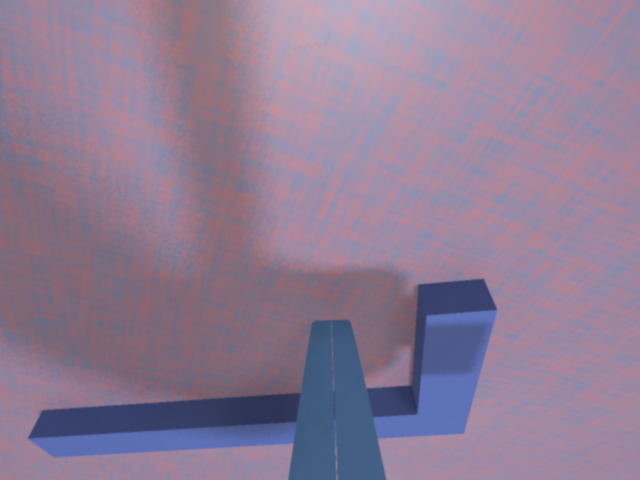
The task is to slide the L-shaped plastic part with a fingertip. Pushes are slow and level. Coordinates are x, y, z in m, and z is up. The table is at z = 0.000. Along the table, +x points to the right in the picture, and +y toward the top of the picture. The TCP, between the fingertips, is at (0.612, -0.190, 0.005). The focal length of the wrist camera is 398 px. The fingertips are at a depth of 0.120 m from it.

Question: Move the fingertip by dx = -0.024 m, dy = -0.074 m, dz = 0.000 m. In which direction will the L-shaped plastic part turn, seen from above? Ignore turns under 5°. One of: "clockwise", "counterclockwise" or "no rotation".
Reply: no rotation

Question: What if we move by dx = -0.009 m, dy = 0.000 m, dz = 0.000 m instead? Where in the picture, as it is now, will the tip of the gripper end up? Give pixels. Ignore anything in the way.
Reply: (300, 323)

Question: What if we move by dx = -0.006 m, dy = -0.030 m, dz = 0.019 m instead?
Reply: (310, 430)

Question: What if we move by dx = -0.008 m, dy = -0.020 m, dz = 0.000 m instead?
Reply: (305, 360)

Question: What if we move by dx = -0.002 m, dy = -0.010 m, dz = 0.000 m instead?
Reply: (324, 342)
